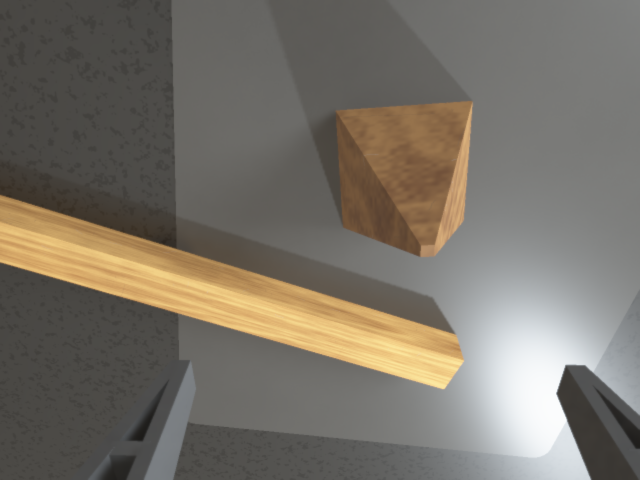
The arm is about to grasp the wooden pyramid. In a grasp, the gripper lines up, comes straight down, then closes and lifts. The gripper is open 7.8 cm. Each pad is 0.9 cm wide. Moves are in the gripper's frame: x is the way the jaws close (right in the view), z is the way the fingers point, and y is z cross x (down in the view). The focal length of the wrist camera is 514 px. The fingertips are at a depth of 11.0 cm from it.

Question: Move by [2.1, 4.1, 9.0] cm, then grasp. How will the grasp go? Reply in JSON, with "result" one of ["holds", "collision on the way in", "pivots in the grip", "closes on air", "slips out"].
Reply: {"result": "closes on air"}
